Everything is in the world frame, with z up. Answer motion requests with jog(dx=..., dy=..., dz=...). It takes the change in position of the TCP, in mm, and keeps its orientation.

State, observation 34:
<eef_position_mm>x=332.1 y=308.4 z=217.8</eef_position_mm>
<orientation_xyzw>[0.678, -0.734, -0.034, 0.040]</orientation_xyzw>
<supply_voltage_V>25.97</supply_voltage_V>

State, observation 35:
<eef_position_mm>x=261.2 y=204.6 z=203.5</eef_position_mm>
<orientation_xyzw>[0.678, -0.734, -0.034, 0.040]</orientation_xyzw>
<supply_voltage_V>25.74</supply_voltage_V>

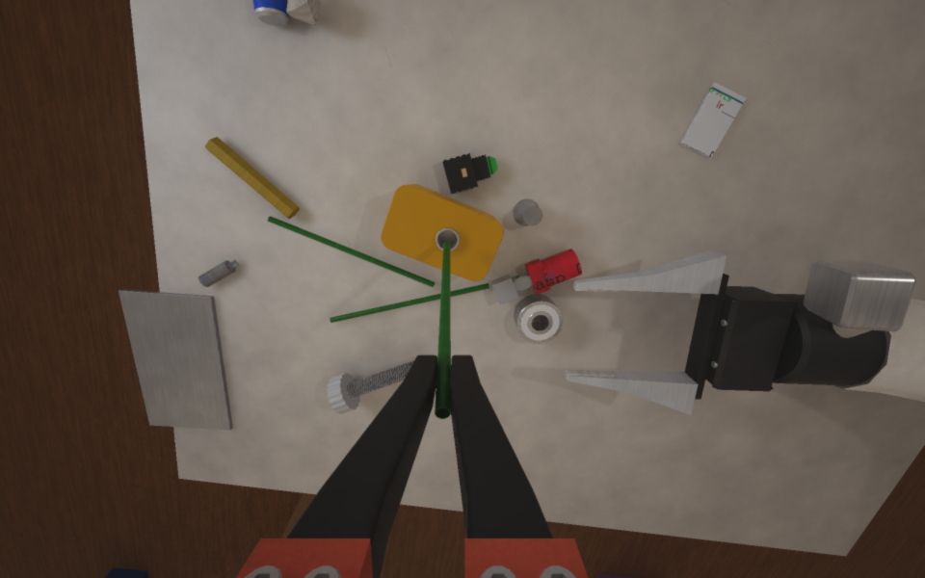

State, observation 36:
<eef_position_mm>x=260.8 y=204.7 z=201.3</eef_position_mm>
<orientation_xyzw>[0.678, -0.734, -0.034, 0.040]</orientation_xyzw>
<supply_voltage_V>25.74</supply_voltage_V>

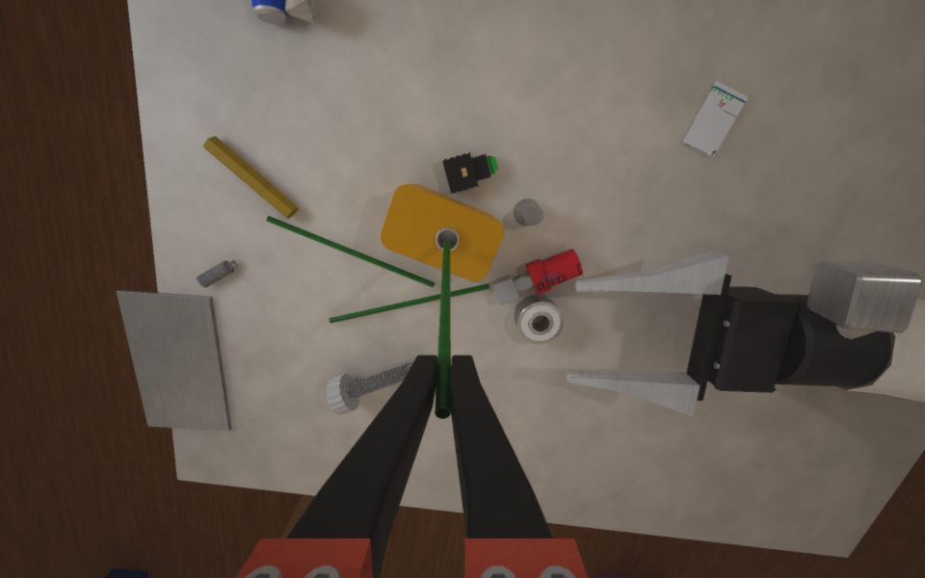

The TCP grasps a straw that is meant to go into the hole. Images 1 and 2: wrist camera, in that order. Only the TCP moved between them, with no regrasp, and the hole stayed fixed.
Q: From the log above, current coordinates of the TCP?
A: x=260.8 y=204.7 z=201.3
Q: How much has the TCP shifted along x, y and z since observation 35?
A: x=-0.4 y=0.1 z=-2.2
